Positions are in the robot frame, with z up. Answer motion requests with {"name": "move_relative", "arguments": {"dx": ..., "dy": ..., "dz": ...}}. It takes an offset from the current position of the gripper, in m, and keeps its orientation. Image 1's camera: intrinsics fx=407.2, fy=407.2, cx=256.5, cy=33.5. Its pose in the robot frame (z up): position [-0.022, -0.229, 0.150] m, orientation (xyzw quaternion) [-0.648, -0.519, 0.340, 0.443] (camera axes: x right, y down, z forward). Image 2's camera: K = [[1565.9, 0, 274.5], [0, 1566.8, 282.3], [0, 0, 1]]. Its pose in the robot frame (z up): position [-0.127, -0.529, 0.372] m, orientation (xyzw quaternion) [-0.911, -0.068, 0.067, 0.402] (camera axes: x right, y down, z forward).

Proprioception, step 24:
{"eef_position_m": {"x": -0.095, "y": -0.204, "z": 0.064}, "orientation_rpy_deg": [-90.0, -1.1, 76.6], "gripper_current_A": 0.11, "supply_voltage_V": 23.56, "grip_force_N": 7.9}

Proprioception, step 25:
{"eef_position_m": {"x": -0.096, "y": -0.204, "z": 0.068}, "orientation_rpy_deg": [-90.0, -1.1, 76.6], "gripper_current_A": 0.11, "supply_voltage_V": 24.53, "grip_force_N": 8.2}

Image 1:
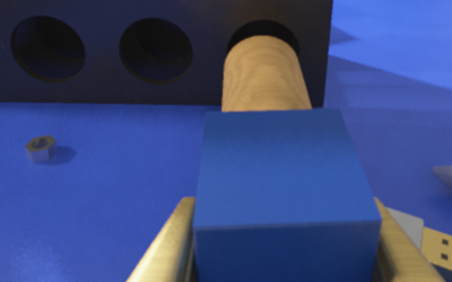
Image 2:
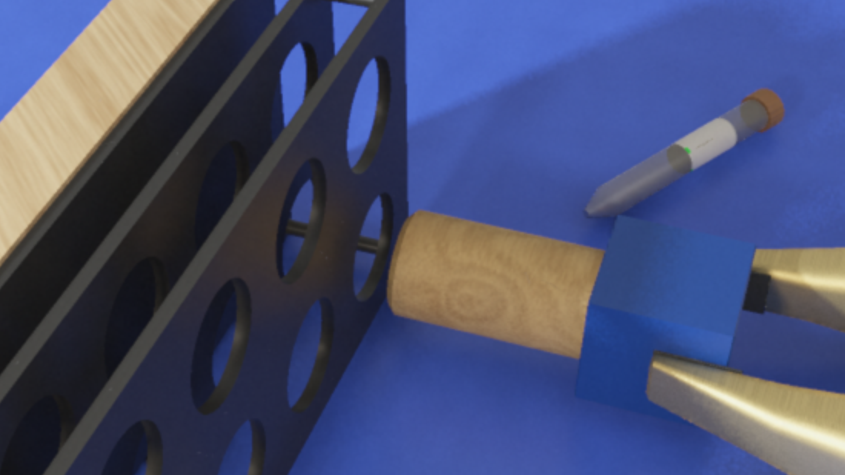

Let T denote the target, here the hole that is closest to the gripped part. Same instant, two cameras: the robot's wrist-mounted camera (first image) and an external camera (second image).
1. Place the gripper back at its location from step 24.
{"name": "move_relative", "arguments": {"dx": 0.001, "dy": 0.000, "dz": -0.004}}
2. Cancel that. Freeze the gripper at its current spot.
{"name": "move_relative", "arguments": {"dx": 0.000, "dy": 0.000, "dz": 0.000}}
